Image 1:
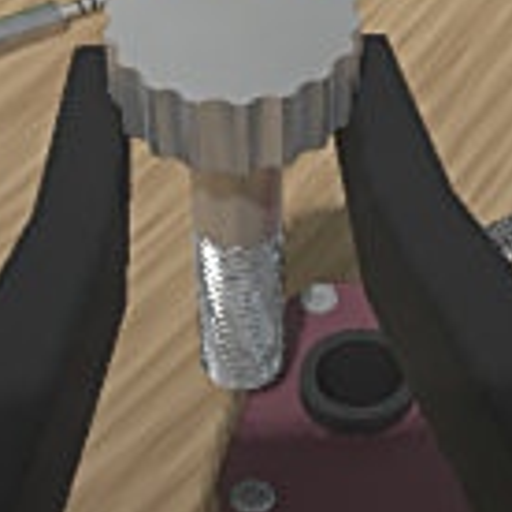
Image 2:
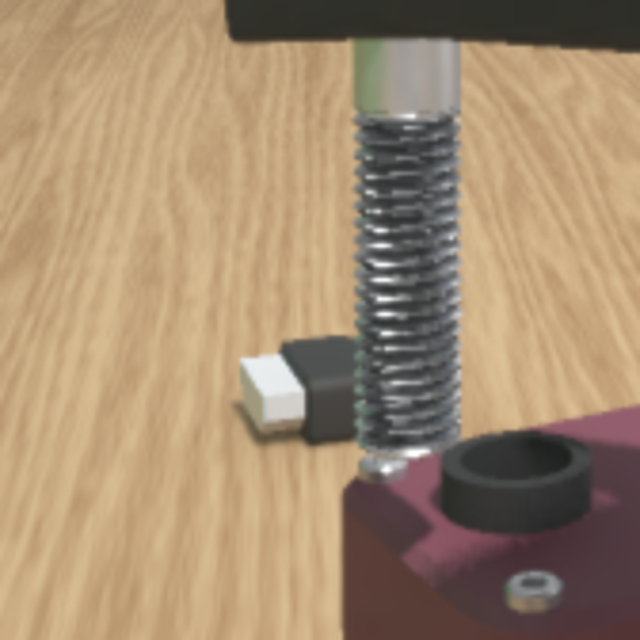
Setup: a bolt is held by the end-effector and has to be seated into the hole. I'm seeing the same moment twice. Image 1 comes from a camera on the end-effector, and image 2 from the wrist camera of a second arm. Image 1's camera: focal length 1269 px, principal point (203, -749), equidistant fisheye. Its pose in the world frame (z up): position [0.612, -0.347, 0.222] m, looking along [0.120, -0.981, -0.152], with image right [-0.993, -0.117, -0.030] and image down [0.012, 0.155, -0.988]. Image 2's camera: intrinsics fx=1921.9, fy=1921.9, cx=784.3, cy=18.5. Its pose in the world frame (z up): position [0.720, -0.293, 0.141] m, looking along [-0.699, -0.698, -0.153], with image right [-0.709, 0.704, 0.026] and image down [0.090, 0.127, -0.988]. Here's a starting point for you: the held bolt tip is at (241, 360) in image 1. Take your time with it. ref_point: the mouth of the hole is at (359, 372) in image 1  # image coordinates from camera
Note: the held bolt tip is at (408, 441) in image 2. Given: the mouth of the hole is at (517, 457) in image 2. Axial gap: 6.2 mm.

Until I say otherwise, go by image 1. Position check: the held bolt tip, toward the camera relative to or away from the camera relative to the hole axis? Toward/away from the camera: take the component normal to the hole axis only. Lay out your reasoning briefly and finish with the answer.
Image 1: leading end at (241, 360), hole at (359, 372)
Image 2: leading end at (408, 441), hole at (517, 457)
Let g be the gap along the axis, d the offset away from image 1's camera, and s the offset to the right in image 1
s ≈ -14.5 mm
In image 1 it looks 0.5 mm out along the axis: 0.51 g + 0.85 d + 0.07 s = 0.5
In image 2 it looks 1.8 mm out along the axis: 0.93 g + 0.29 d + 0.23 s = 1.8
Solving: g = 6.1 mm, d = -1.9 mm
So: Toward
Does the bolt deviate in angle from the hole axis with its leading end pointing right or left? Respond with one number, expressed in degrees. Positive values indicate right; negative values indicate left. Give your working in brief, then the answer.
Leading end at (241, 360)
50 mm back along its center line: (235, 111)
If it were straight, that would be at (235, 111)
The difference has a component of 0.0 px right
At about 10.18 px/mm, that's 0.0 / 10.18 = 0.0 mm
Its rear end leans asin(0.0 / 50) = 0° that way
So: 0
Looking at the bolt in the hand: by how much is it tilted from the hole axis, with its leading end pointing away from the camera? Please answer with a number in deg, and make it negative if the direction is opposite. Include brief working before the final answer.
Leading end at (241, 360)
50 mm back along its center line: (235, 111)
If it were straight, that would be at (235, 111)
The difference has a component of 0.0 px toward the camera
At about 7.02 px/mm, that's 0.0 / 7.02 = 0.0 mm
Its rear end leans asin(0.0 / 50) = 0° that way
So: 0
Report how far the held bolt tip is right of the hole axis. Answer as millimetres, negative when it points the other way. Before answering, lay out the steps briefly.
Leading end at (241, 360), hole at (359, 372)
Gap along the axis ≈ 6.2 mm
Pushed straight in, it lands at (242, 383)
Its miss has a component of 116.7 px left
Scale that way ≈ 8.05 px/mm
Offset = 116.7 / 8.05 = 14.5 mm
So: -14.5
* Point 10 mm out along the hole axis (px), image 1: (363, 334)
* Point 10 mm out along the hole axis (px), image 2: (517, 361)
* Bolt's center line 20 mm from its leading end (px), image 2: (407, 233)
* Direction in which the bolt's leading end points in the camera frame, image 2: [-0.03, 0.99, 0.15]
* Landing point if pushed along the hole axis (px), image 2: (409, 503)
